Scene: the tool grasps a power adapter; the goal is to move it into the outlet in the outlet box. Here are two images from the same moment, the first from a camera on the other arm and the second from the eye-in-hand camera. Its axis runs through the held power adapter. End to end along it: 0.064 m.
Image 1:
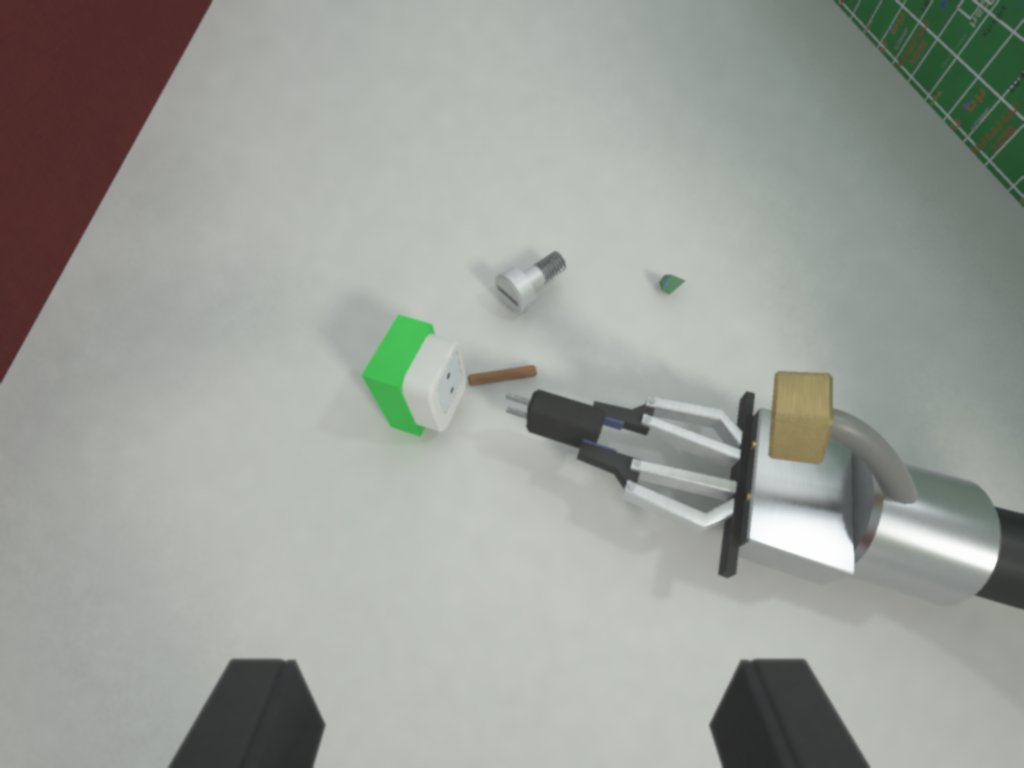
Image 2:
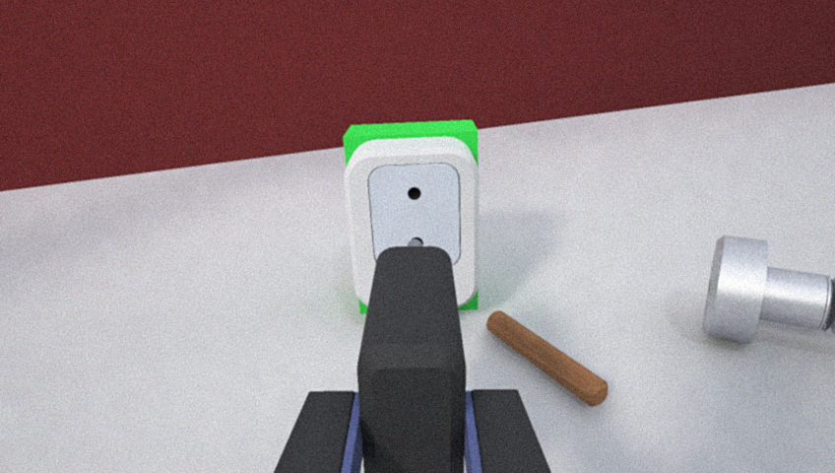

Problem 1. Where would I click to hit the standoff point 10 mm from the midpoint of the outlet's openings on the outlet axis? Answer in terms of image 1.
x=463, y=387
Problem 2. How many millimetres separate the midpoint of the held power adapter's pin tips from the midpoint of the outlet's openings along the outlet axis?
41 mm
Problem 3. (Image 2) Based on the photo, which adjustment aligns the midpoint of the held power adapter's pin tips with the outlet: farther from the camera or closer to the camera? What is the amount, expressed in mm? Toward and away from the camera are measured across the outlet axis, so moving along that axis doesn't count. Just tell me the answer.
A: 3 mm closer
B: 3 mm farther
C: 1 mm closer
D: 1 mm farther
A
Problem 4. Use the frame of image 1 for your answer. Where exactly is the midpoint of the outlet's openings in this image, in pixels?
x=450, y=383
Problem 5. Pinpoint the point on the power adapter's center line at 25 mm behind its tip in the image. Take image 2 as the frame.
x=414, y=320
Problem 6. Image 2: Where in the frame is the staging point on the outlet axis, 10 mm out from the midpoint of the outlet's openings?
x=415, y=228
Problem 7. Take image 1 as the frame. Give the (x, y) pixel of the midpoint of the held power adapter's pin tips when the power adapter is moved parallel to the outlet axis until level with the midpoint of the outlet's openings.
x=450, y=385
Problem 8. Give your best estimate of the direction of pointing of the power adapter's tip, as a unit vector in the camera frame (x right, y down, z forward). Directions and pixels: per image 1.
[-0.94, -0.29, 0.18]
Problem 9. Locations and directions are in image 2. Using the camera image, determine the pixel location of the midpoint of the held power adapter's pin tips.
x=415, y=275
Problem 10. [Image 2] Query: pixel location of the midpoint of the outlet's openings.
x=415, y=218
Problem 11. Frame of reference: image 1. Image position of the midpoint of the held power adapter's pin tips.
x=506, y=402
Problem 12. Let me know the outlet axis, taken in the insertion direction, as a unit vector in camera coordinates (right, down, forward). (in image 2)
[0.00, -0.37, 0.93]
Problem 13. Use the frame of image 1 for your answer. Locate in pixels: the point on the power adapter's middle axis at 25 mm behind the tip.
x=542, y=414
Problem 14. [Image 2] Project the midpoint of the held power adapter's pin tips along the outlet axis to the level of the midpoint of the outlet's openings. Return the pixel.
x=416, y=226
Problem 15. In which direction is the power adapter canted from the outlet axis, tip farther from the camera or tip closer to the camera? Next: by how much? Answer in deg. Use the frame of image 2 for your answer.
0 degrees
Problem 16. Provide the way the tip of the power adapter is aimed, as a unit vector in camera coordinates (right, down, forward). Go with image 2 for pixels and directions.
[0.00, -0.37, 0.93]
